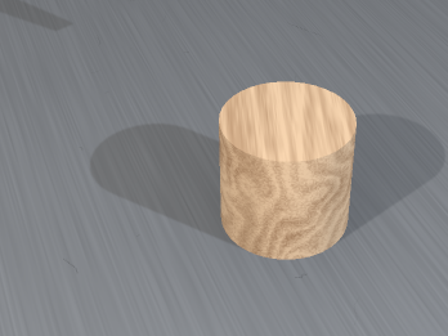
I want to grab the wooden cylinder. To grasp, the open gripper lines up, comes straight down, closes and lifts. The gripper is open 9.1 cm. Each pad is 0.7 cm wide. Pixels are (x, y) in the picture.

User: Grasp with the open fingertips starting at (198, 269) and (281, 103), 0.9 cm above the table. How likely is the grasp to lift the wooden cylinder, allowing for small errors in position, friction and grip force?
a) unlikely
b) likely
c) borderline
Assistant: c
